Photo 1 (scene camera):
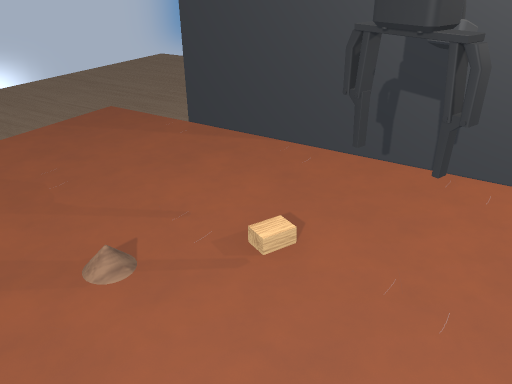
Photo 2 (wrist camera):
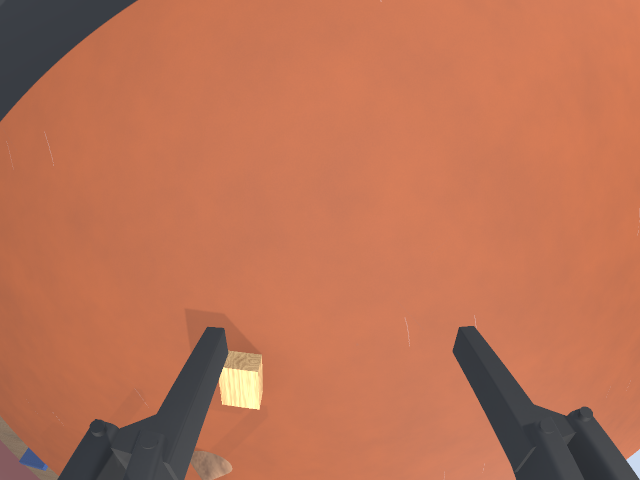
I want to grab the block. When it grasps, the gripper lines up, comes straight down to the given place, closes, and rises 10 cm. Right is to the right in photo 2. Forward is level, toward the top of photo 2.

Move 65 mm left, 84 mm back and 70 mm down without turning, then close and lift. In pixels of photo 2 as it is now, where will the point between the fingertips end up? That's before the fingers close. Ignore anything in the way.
(237, 377)

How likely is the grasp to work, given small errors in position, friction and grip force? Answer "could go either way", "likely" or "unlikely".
could go either way

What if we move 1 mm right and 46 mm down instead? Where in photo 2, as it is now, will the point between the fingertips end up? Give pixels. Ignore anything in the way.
(339, 285)

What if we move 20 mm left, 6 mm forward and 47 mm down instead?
(296, 274)
